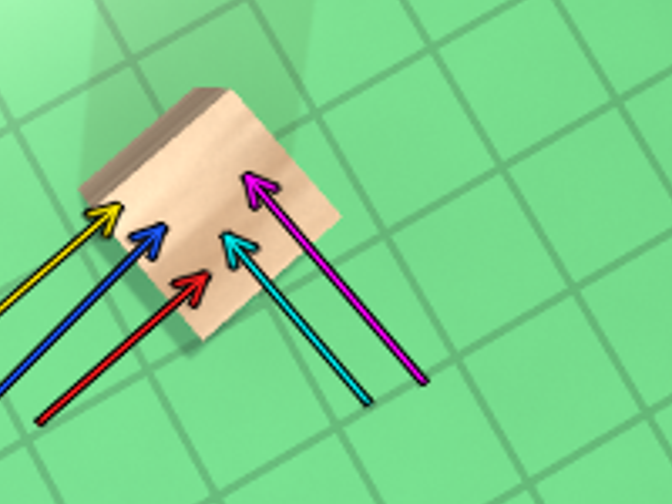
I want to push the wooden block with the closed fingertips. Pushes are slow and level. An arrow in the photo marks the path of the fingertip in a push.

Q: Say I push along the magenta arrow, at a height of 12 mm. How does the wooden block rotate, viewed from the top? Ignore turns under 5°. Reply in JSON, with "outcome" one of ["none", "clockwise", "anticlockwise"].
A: {"outcome": "anticlockwise"}
